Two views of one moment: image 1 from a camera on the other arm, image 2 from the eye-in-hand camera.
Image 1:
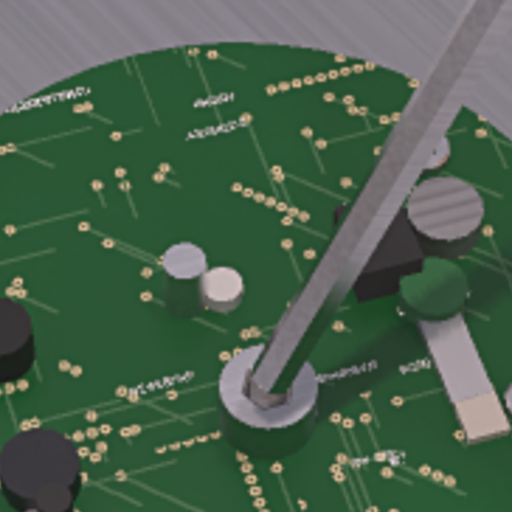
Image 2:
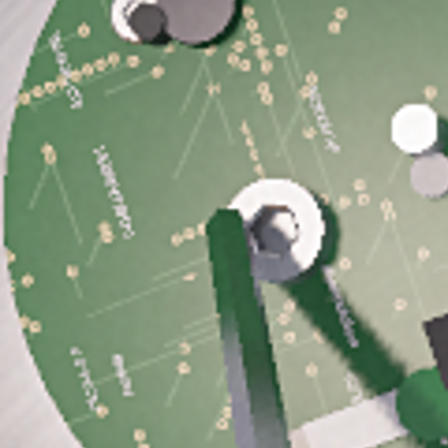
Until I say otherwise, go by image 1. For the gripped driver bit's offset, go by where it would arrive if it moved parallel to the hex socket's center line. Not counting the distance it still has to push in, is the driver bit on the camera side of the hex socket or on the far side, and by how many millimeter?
On the camera side, 2.9 mm.
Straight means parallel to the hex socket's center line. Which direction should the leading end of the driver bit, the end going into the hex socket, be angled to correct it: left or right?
right
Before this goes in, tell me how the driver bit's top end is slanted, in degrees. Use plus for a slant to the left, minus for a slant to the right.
-23°
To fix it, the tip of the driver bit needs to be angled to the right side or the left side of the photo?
It needs to be angled to the right side.
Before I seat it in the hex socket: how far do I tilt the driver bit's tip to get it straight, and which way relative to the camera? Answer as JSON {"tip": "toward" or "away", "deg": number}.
{"tip": "away", "deg": 16}
